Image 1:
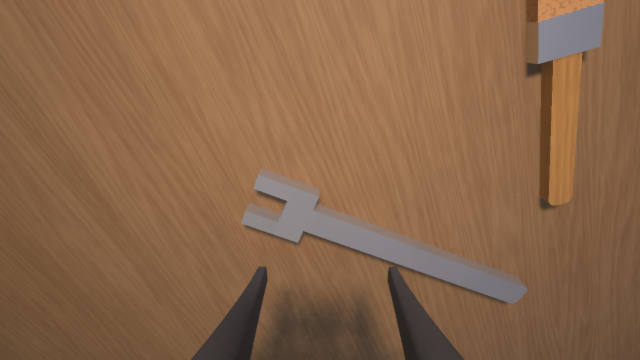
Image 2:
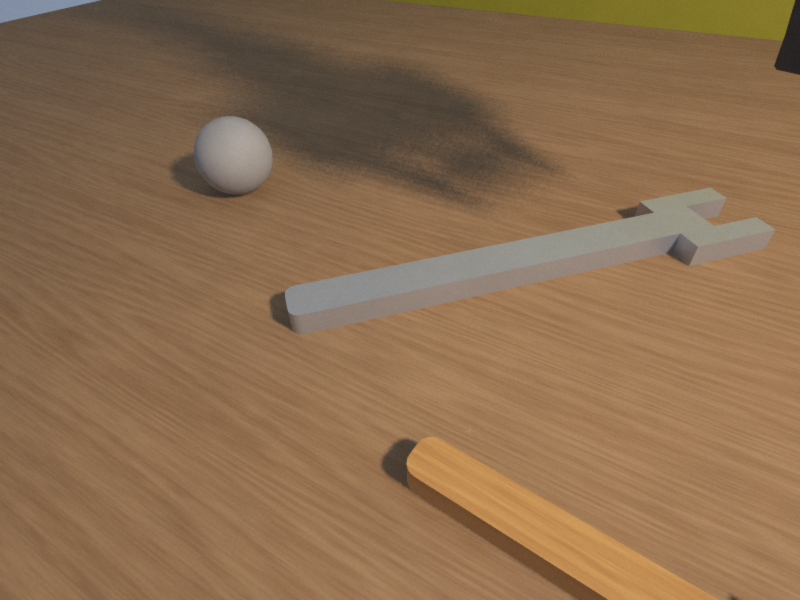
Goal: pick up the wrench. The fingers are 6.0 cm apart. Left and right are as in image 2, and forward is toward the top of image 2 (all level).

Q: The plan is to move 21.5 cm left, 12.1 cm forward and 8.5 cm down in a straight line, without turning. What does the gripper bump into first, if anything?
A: Nothing
